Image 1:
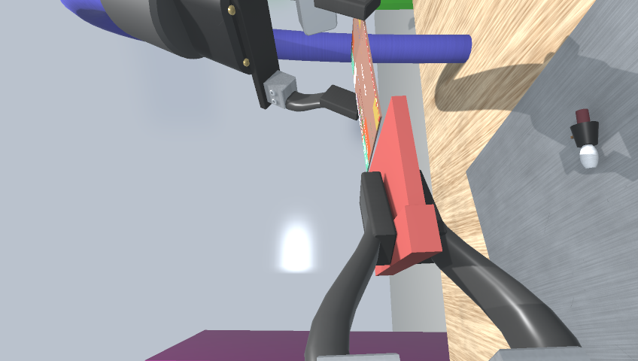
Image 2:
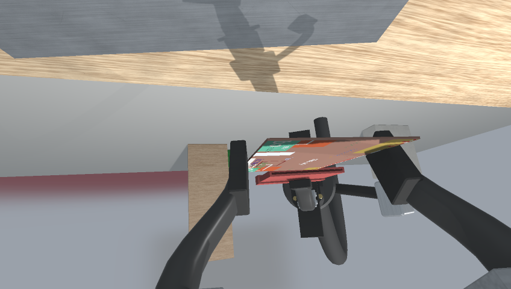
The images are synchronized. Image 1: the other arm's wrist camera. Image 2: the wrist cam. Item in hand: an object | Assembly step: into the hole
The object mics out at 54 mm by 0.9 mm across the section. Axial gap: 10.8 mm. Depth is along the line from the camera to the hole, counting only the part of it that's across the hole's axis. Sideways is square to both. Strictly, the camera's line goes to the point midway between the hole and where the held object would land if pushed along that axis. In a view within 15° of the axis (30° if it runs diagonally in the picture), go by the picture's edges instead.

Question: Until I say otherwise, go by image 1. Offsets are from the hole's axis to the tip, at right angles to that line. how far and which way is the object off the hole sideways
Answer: 4.6 mm left
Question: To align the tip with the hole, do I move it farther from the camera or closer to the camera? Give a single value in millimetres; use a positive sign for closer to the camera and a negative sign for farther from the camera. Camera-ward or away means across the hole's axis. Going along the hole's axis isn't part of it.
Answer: 24.9
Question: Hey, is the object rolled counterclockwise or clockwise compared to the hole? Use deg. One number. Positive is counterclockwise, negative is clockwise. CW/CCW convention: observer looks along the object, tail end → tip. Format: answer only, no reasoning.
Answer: -1.0
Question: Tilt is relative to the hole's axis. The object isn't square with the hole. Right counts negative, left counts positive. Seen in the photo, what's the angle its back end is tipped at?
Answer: 1.7°
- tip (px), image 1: x=373, y=149
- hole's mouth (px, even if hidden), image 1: x=383, y=142
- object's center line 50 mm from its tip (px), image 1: x=360, y=69
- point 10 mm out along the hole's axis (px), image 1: x=380, y=121
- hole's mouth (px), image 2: x=308, y=171
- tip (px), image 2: x=278, y=170
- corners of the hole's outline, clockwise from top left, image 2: x=272, y=172, x=341, y=168, x=341, y=170, x=272, y=174
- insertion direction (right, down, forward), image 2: [-0.18, 0.25, 0.95]
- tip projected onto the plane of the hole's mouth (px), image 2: x=274, y=172
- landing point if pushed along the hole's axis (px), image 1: x=375, y=169
